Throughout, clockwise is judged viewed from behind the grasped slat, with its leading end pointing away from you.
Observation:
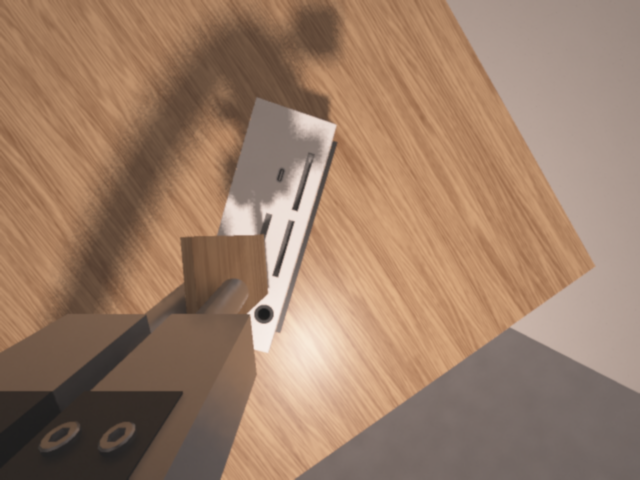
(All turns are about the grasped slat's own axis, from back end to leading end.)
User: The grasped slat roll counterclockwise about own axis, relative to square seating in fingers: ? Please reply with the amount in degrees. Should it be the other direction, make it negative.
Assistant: 4
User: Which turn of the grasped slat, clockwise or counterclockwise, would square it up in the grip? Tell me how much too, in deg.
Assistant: Clockwise, 4°
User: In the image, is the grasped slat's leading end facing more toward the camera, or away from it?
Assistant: Away
